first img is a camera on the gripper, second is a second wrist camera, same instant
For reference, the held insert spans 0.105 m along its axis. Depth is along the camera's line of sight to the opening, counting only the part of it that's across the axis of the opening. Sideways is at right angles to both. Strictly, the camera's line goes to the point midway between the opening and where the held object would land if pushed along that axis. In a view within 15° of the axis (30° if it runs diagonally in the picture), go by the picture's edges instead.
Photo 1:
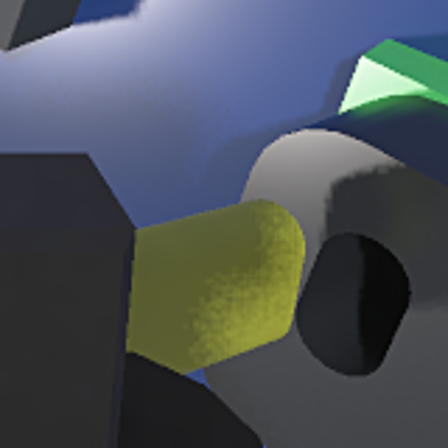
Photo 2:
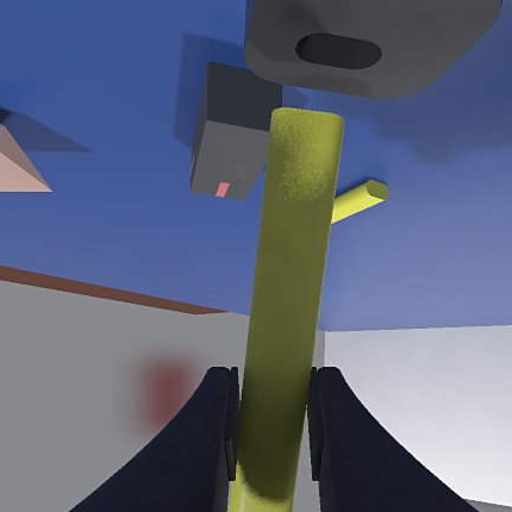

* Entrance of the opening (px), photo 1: (350, 305)
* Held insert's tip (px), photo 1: (262, 269)
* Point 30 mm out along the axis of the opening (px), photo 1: (219, 388)
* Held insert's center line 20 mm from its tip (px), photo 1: (157, 302)
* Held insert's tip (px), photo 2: (308, 117)
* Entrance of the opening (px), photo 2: (338, 52)
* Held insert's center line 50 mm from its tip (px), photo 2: (283, 322)
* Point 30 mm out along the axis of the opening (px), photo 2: (330, 189)
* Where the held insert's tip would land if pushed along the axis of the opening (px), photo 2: (311, 66)
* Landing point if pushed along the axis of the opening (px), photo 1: (311, 243)
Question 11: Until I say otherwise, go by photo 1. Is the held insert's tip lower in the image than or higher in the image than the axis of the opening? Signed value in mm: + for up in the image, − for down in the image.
8
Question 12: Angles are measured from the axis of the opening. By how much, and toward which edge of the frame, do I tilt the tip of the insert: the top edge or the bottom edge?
6° toward the top edge
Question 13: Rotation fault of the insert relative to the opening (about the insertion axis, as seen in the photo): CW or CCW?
CCW
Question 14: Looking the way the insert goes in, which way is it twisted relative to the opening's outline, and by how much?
Counterclockwise, 11°
